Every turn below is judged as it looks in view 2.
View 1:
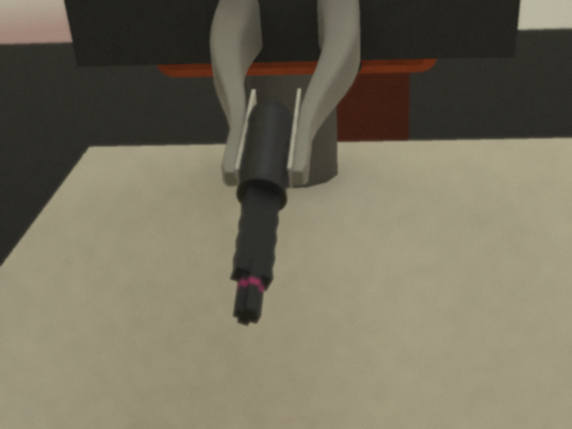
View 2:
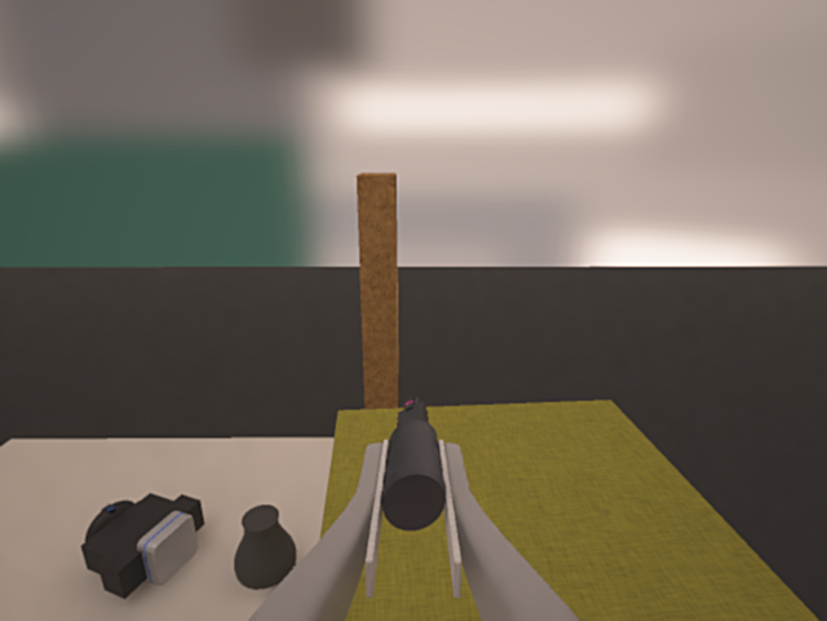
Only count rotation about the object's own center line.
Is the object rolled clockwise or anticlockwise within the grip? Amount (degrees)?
anticlockwise, 26 deg
